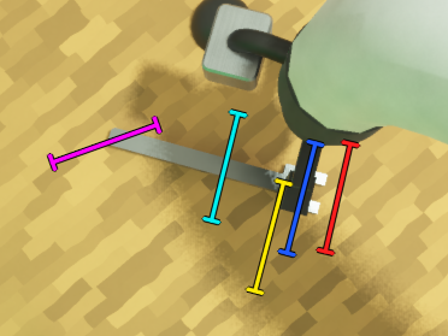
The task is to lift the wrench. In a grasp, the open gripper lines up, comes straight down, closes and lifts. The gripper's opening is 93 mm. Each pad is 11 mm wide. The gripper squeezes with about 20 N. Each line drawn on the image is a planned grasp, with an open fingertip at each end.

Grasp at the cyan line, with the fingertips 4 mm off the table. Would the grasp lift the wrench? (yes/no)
yes
